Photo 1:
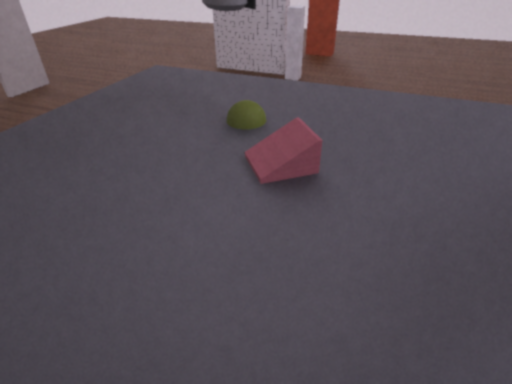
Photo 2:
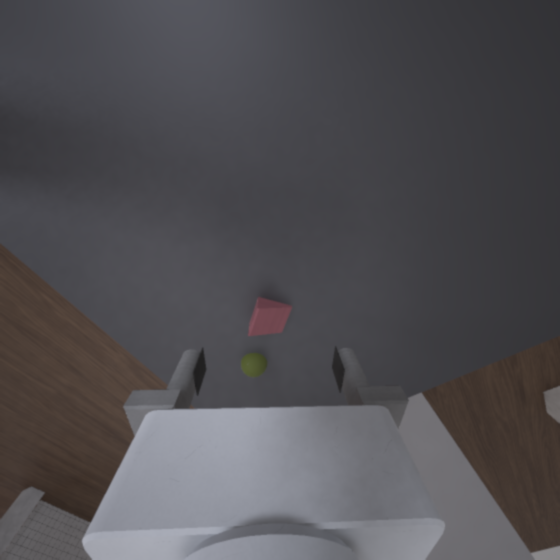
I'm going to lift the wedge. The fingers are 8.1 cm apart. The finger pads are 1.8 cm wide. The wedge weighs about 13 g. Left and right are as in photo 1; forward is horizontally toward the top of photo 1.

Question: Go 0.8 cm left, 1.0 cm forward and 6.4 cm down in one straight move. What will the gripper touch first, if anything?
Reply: Nothing
